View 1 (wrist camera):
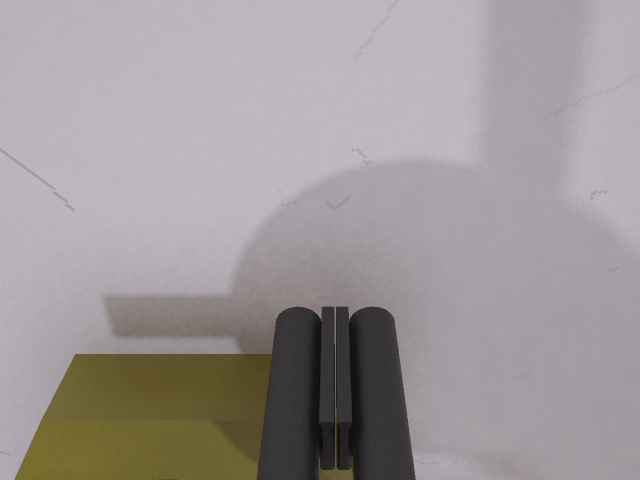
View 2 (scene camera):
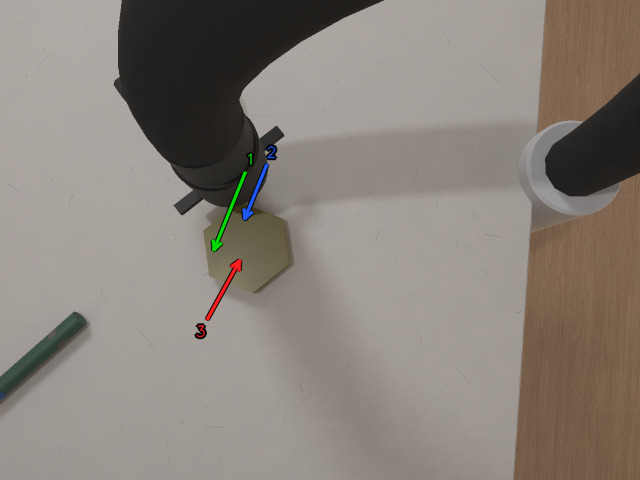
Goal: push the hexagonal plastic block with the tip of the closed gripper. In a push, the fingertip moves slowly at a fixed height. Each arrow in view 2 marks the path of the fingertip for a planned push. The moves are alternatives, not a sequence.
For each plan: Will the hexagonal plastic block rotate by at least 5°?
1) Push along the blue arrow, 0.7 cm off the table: Yes.
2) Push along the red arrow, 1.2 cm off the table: No.
